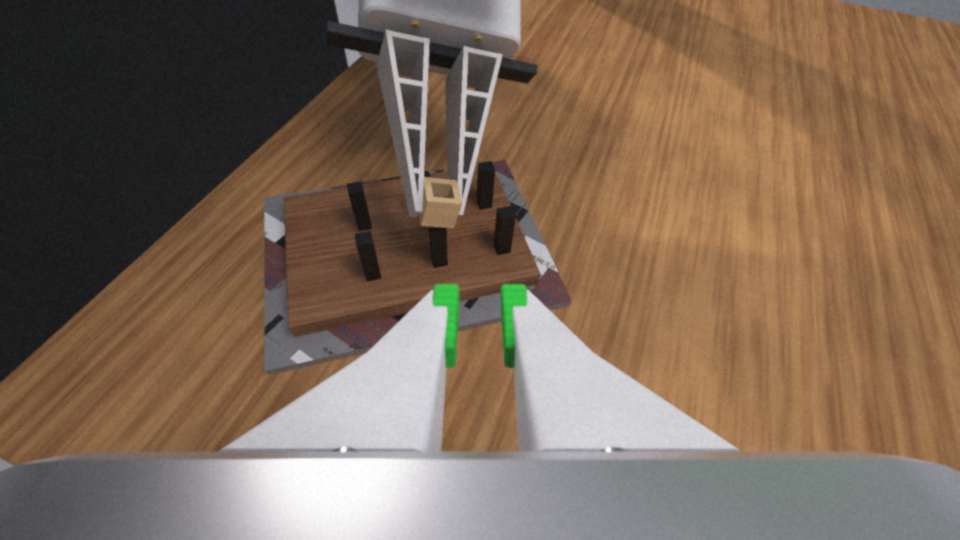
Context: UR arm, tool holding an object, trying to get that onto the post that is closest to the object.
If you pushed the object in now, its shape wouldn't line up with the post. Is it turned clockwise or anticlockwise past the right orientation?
It's turned clockwise past it.
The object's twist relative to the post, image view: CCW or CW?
CW
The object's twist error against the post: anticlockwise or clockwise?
The twist error is clockwise.
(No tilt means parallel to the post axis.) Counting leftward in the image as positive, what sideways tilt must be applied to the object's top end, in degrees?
15°
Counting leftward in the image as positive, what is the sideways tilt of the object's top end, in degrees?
-15°
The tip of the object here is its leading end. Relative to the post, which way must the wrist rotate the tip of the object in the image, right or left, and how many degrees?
Right, 15 degrees
